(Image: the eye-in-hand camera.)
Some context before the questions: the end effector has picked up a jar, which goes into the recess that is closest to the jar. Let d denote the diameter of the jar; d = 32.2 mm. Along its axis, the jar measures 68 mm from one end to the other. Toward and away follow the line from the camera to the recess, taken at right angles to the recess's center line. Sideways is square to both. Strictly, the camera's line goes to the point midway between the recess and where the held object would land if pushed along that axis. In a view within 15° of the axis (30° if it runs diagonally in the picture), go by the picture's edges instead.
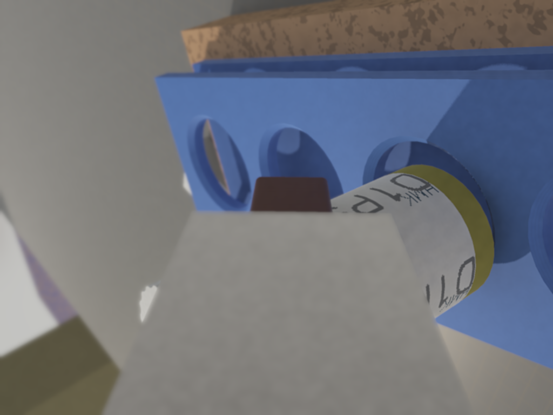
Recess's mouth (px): (422, 212)
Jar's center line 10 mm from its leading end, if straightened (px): (409, 248)

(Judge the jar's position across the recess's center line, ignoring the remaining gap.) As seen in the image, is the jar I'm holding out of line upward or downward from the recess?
downward
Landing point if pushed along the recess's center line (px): (446, 222)

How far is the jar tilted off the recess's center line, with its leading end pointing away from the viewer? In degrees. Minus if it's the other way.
3

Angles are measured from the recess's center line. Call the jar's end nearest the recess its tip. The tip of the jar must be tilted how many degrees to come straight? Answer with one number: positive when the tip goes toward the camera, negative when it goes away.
+3°

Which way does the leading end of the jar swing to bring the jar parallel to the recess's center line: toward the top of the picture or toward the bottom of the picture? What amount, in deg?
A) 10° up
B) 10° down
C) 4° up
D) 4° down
C
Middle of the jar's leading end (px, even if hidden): (437, 228)

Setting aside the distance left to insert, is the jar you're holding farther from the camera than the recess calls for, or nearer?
Nearer
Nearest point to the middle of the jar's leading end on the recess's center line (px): (413, 218)
